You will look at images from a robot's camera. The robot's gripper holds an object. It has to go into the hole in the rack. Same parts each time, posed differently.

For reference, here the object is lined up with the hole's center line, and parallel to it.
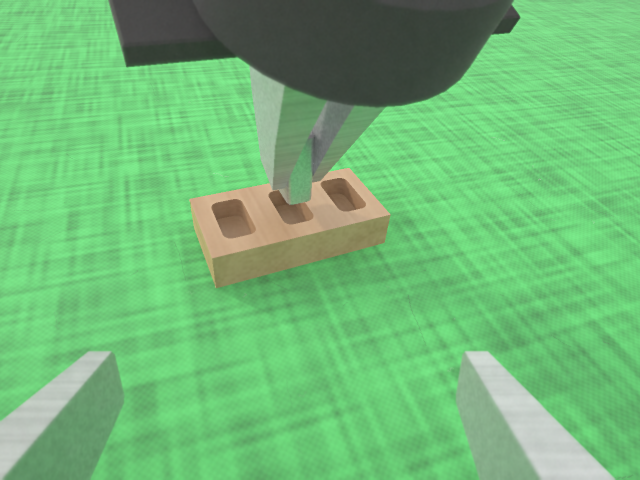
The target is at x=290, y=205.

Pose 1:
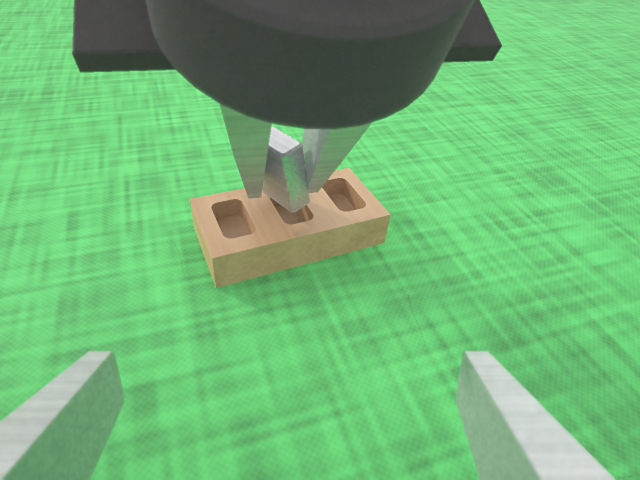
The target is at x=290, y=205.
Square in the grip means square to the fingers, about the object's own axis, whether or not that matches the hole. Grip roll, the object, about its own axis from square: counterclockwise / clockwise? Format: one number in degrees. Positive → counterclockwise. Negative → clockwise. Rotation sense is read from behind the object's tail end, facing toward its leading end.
+30

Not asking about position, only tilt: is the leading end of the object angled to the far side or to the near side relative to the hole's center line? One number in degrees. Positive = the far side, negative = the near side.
+6

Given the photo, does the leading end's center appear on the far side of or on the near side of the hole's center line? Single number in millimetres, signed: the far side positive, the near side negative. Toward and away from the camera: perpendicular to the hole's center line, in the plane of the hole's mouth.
+1

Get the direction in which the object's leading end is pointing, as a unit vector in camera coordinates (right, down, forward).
[0.09, 0.67, 0.74]

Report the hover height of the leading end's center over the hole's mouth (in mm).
3

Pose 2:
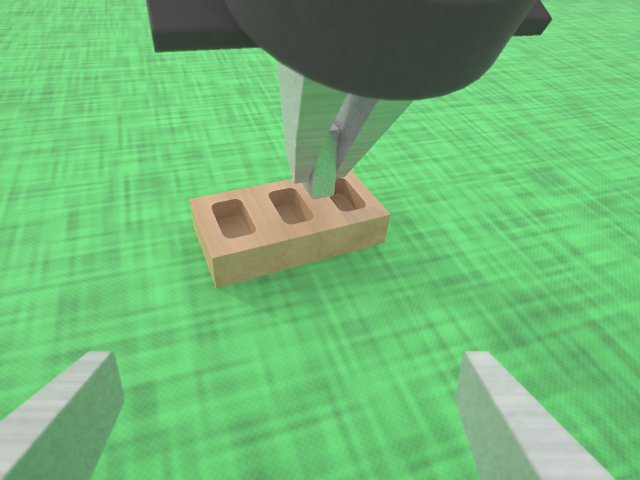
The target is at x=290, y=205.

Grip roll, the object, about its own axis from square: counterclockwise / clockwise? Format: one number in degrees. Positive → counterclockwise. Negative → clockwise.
+3

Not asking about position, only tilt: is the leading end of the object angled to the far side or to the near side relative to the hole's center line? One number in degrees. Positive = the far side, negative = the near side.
0

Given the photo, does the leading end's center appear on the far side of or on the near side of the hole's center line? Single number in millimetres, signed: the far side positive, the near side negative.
+4

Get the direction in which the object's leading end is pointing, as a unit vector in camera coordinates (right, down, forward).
[-0.06, 0.75, 0.66]

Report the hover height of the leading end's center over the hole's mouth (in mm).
8

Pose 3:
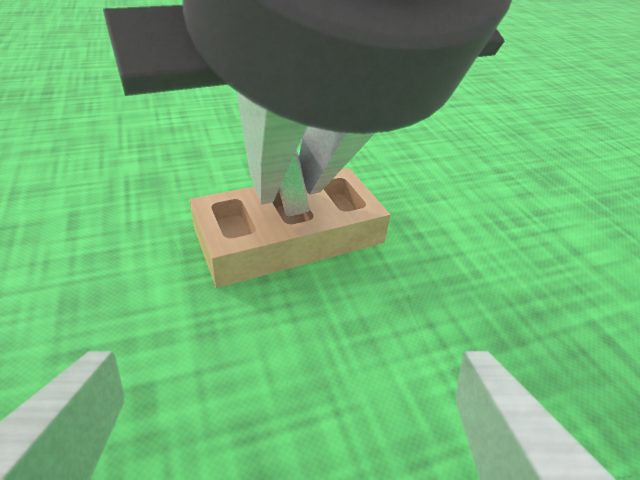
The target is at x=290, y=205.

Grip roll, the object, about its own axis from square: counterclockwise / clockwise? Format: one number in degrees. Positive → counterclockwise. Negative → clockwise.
-13

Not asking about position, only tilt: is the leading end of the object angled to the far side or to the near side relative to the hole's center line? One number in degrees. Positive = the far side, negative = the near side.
+4

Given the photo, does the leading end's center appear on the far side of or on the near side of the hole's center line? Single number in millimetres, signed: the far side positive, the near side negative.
+2

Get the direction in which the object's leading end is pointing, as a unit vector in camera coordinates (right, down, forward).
[0.14, 0.69, 0.71]

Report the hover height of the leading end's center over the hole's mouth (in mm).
1
